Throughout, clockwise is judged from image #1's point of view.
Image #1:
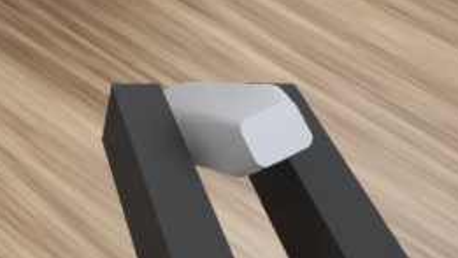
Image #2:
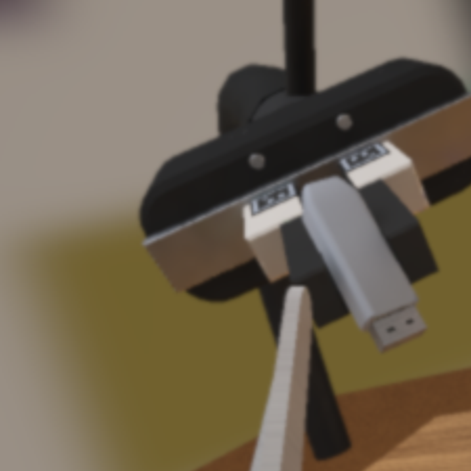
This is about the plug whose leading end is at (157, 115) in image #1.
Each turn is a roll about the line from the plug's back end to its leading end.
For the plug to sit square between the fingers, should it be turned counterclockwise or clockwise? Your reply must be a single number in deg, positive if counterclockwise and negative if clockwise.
-22
